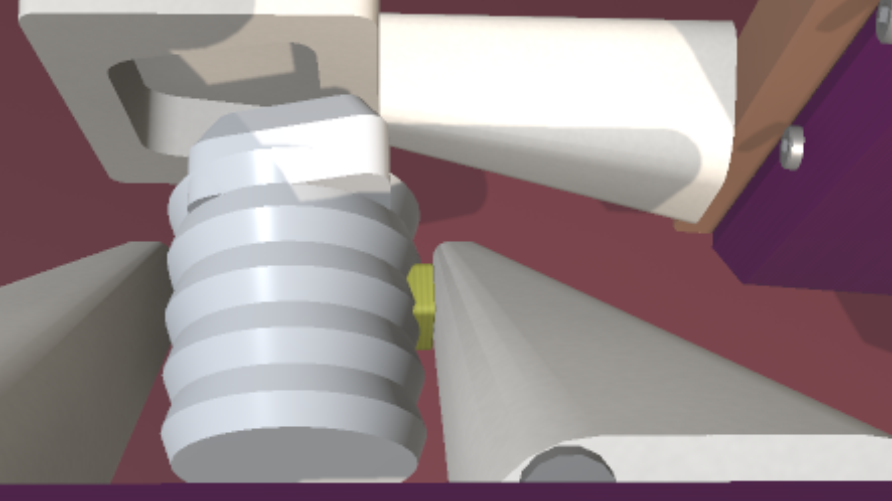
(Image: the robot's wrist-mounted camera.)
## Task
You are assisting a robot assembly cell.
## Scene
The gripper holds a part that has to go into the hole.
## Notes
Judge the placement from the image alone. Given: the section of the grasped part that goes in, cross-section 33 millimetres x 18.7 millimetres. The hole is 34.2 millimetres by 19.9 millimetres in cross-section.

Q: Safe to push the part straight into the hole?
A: Not yet. Swing the part's rear end 7 degrees further from the camera, pivoting on its leading end. Shift the part 7.2 mm to the left. Then guide it straight in.
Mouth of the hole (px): (224, 112)
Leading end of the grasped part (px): (295, 156)
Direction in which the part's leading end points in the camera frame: [-0.03, -0.94, 0.33]
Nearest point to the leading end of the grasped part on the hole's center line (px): (223, 152)
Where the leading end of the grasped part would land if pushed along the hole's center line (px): (295, 116)
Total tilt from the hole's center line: 7 degrees
